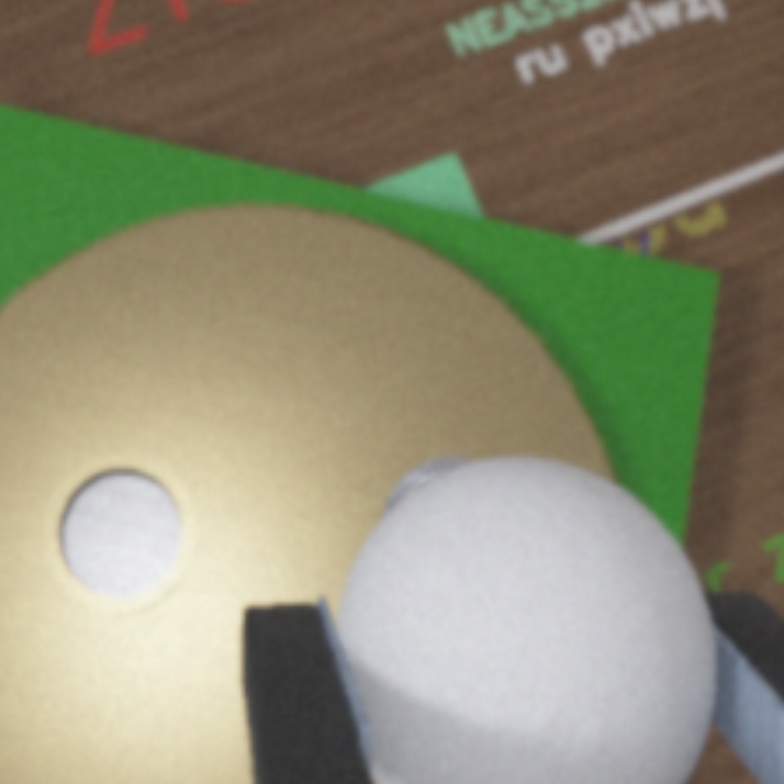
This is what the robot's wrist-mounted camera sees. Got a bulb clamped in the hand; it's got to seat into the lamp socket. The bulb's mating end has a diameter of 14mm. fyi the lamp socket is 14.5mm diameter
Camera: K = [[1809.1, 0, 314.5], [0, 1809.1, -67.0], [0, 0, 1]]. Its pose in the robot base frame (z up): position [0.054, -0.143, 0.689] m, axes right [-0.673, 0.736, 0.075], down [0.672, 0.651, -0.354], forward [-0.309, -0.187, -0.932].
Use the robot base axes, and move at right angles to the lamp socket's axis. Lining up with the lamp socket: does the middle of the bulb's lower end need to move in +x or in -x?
+x
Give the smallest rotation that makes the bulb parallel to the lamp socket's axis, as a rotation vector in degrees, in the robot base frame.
[16, -13, 0]
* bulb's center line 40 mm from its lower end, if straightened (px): [525, 500]
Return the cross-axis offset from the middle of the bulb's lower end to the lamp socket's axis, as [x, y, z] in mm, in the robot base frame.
[21.2, -25.0, 0.0]
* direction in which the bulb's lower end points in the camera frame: [-0.11, 0.01, 0.99]
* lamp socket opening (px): [120, 531]
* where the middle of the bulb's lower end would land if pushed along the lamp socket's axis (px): [398, 543]
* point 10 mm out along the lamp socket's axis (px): [117, 527]
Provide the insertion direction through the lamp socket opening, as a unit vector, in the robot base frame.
[0.00, 0.00, -1.00]
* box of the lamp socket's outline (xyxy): [58, 467, 181, 597]
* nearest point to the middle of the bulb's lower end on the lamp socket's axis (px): [109, 511]
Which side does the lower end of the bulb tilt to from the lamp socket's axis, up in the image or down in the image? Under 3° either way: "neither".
up
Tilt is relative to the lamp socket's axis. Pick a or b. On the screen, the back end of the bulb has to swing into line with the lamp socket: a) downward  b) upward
b
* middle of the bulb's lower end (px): [449, 526]
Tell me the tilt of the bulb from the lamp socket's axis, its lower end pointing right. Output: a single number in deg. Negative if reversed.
-2
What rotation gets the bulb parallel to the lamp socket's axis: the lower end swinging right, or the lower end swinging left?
right
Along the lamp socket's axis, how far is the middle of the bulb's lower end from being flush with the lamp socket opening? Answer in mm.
Hard to tell from nearly end-on: probably 25 to 48 mm. A side view would settle it.
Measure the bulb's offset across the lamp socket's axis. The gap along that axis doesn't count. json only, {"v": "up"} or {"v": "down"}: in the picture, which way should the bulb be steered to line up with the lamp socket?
{"v": "up"}
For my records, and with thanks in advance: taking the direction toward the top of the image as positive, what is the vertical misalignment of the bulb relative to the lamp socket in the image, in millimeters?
-1 mm
